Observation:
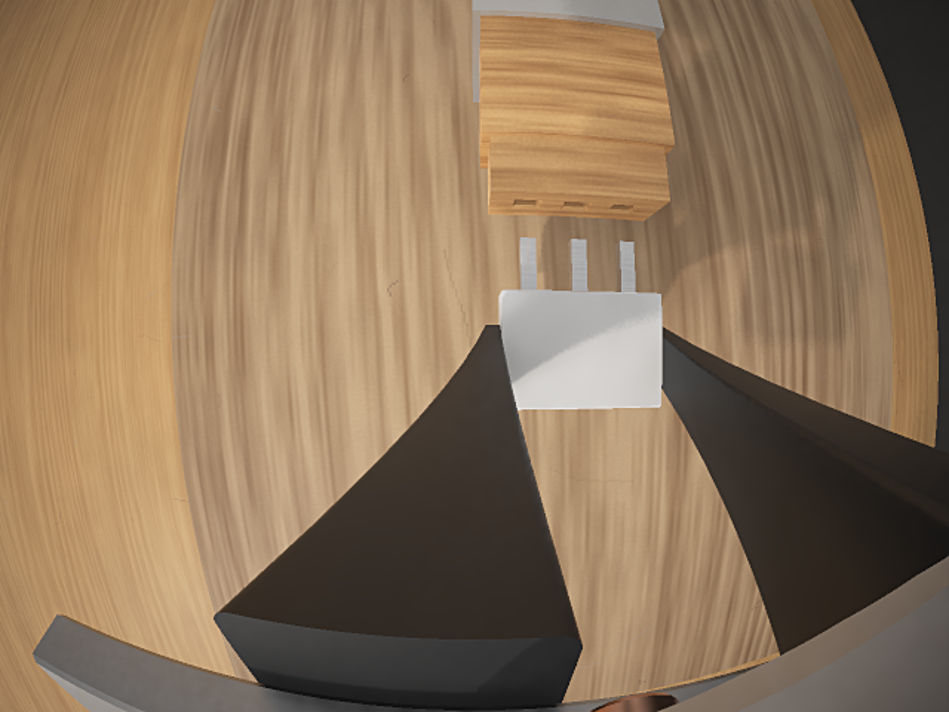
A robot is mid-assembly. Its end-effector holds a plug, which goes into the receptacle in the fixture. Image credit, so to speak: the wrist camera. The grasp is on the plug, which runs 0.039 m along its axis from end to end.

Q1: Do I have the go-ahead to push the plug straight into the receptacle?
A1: Yes. It's lined up and straight, so push it straight in.
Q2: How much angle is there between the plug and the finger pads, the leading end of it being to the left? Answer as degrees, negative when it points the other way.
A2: 0
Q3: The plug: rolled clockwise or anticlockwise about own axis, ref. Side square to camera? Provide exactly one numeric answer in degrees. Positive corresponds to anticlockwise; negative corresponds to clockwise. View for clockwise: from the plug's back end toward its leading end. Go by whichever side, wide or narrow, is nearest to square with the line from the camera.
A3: -13
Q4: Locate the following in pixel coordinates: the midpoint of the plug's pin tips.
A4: [577, 240]
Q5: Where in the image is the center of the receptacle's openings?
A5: [575, 206]
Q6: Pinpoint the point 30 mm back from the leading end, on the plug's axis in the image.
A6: [578, 367]
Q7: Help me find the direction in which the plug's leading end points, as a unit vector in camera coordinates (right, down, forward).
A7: [0.00, -1.00, -0.02]
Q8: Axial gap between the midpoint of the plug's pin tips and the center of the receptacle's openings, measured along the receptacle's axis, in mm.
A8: 9 mm
